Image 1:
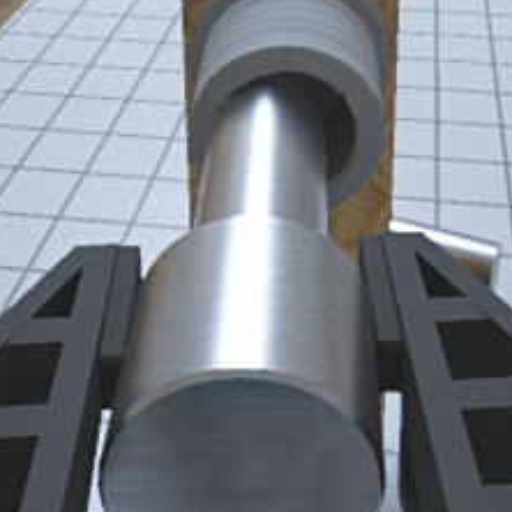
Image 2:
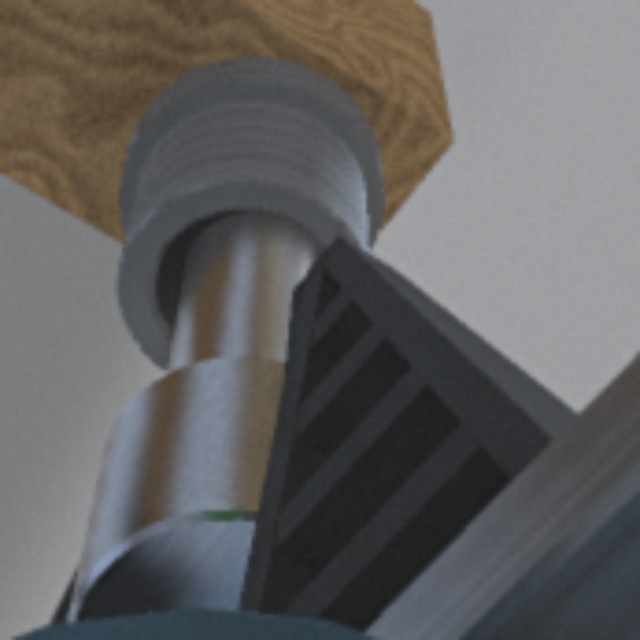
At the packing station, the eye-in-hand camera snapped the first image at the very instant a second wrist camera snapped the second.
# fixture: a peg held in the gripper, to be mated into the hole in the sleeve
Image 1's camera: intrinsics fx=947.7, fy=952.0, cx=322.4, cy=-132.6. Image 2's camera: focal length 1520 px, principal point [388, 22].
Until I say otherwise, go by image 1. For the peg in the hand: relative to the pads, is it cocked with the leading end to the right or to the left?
right
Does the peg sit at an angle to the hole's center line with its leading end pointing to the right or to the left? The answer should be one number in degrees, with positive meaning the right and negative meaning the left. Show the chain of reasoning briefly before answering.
Leading end at [267, 137]
30 mm back along its center line: [254, 313]
If it were straight, that would be at [254, 313]
The difference has a component of 0.0 px to the right
At about 10.41 px/mm, that's 0.0 / 10.41 = 0.0 mm
Its tail end leans asin(0.0 / 30) = 0° that way
=> 0
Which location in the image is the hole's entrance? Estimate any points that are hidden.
[287, 136]
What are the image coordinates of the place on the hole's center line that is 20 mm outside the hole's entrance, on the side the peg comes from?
[282, 242]
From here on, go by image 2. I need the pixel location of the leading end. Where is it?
[258, 275]
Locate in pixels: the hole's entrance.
[244, 292]
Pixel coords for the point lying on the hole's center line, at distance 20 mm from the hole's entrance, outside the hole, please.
[233, 416]
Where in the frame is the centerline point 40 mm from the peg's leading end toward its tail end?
[237, 560]
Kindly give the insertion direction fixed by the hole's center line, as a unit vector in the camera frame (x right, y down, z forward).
[-0.04, -0.37, 0.93]
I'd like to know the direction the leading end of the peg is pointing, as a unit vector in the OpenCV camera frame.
[-0.04, -0.37, 0.93]
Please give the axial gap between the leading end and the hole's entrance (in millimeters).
0.2 mm
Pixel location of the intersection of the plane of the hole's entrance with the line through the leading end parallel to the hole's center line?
[258, 274]
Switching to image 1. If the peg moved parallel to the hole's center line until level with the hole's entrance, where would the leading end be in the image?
[267, 136]
